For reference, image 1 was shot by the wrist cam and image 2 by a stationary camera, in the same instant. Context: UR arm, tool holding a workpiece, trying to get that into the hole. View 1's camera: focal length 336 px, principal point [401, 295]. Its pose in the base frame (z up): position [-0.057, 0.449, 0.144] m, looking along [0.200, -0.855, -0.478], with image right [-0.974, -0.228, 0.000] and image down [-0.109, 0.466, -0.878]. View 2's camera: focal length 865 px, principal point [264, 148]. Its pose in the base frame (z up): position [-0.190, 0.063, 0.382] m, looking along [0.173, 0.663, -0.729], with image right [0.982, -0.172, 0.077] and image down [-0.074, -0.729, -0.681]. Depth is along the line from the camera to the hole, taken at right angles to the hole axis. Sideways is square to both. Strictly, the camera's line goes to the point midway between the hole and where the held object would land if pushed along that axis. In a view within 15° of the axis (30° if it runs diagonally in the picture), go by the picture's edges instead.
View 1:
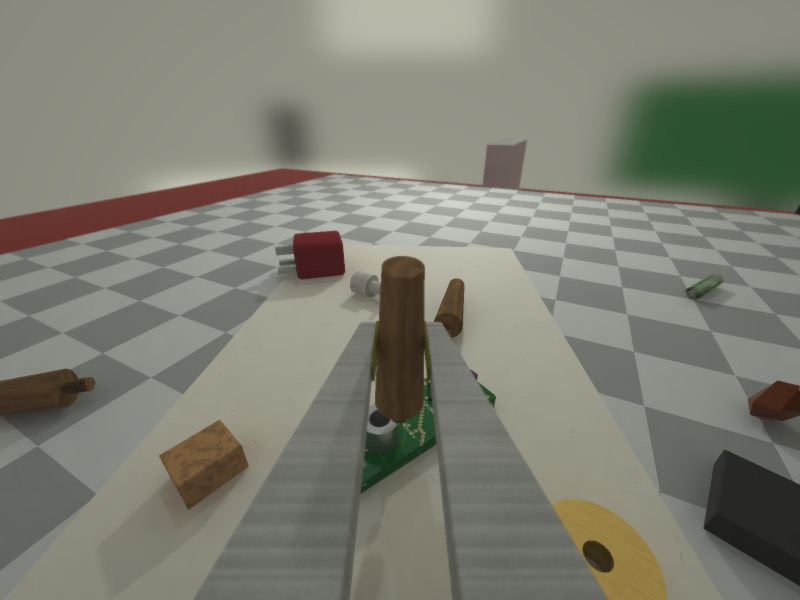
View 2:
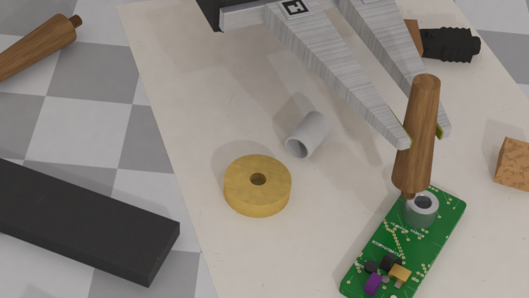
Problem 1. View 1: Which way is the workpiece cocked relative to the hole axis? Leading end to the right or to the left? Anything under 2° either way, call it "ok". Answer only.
ok
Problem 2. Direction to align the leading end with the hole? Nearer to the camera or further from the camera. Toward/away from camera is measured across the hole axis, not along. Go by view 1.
Further
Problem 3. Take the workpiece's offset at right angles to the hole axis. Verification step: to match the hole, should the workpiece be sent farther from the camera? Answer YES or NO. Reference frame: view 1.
YES
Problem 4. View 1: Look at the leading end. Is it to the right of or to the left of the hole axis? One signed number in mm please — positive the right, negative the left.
9
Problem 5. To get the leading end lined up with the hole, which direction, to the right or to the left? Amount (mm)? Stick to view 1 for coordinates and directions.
Left, 9 mm
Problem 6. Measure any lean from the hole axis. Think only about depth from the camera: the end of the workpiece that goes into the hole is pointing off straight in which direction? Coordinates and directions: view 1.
Away from the camera
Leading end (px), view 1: [398, 416]
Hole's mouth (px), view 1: [379, 418]
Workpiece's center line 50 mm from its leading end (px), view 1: [401, 332]
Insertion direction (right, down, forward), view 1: [0.00, 0.88, 0.48]
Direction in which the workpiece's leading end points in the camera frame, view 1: [-0.02, 0.82, 0.58]
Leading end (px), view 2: [408, 195]
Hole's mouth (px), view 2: [423, 201]
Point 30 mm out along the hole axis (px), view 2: [434, 165]
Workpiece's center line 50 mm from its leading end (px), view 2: [419, 125]
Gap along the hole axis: 5 mm
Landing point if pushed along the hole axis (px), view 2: [406, 201]
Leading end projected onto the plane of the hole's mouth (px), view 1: [398, 424]
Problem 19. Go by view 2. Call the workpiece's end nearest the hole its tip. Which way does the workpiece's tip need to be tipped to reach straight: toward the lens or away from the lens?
Away from the lens, by 4°.
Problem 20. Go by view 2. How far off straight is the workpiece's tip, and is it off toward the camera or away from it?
4°, toward the camera
